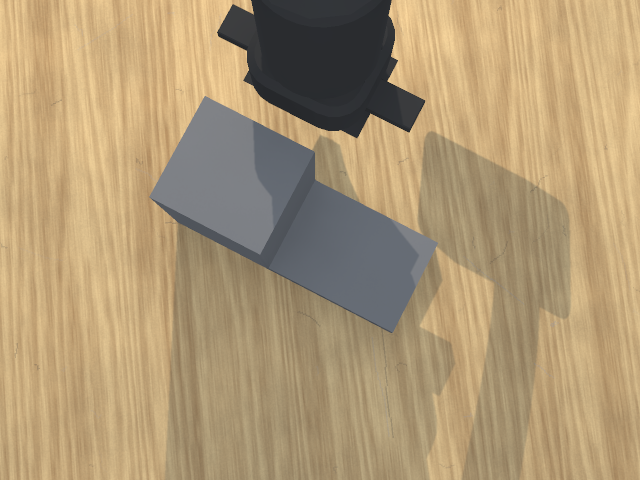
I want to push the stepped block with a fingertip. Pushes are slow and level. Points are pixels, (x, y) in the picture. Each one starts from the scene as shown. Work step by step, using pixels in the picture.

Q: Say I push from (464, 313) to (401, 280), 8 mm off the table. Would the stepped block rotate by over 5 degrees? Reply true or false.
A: Center of mass: (260, 202)
The line of the push goes through the center of mass.
That leaves almost no lever to turn it.
Answer: false

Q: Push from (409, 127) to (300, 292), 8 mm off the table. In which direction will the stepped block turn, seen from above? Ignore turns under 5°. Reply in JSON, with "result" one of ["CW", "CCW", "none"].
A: Center of mass: (260, 202)
Looking along the push, its line passes 36 mm left of the center of mass.
Pushing on the left turns it clockwise.
Answer: {"result": "CW"}
